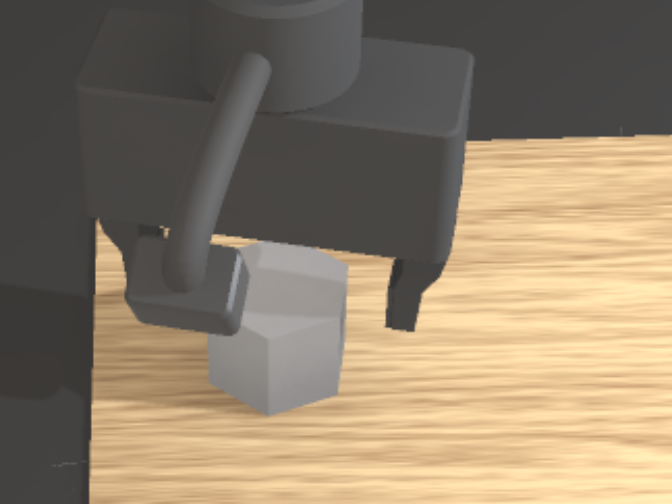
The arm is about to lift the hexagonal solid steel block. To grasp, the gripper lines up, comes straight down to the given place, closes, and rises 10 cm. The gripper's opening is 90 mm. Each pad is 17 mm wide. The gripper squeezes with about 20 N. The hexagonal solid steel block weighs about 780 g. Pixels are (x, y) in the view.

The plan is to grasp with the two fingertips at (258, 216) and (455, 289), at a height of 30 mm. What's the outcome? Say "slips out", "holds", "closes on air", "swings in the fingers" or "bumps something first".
closes on air
